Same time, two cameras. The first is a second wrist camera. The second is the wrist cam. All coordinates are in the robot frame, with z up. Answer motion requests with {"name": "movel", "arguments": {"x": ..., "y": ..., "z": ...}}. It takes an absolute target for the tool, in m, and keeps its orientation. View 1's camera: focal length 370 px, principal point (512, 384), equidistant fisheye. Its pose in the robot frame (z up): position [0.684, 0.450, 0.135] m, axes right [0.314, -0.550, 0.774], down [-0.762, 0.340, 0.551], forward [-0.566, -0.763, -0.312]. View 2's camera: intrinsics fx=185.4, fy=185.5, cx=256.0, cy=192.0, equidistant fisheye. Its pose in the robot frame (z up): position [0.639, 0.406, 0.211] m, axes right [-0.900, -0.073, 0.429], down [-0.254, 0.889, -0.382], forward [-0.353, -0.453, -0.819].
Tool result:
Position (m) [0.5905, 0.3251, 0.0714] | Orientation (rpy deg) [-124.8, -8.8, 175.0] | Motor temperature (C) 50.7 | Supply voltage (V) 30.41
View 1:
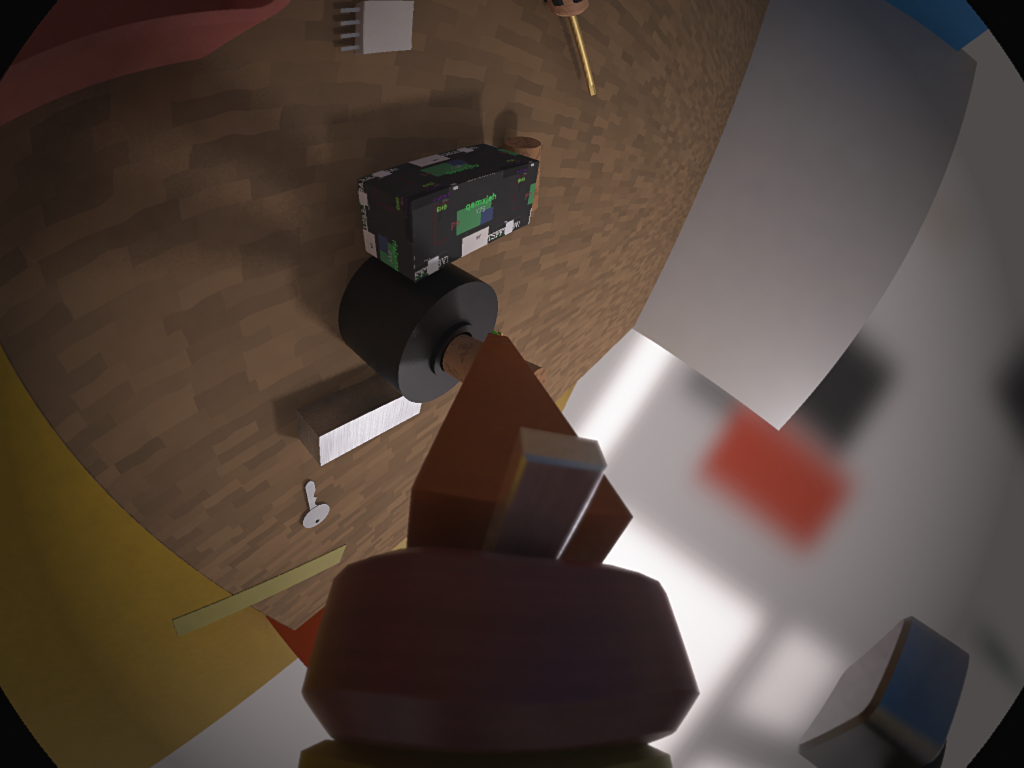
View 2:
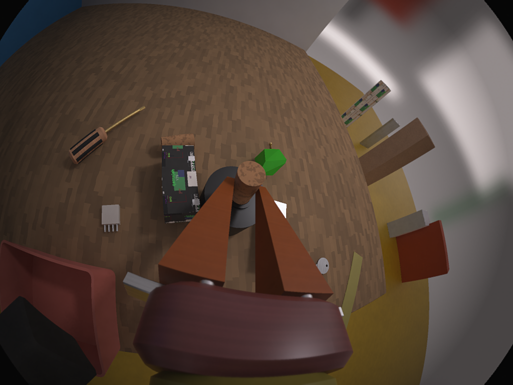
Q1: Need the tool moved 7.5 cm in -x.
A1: {"name": "movel", "arguments": {"x": 0.5155, "y": 0.3251, "z": 0.0714}}
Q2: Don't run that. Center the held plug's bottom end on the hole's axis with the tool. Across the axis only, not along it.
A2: {"name": "movel", "arguments": {"x": 0.5902, "y": 0.3236, "z": 0.0714}}
